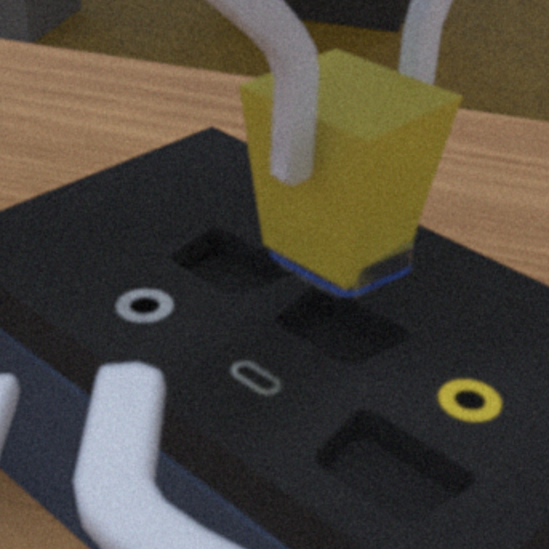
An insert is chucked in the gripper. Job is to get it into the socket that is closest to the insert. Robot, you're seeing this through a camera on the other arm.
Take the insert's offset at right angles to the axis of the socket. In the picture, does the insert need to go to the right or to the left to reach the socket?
It needs to go to the right.

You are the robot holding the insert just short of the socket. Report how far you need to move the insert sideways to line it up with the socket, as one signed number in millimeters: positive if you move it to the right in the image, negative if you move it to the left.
+2 mm

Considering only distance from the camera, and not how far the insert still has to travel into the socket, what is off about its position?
It is too far from the camera

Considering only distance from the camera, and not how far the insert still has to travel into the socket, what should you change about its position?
Move it closer to the camera
